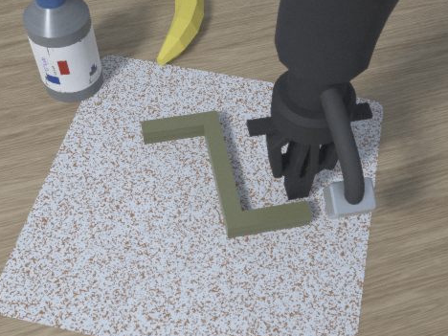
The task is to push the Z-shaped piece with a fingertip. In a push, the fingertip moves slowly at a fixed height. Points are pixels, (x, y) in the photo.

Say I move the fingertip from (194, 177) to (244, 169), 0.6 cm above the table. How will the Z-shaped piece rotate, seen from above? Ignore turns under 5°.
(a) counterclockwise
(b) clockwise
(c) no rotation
c

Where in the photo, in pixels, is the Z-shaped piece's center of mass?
(222, 171)
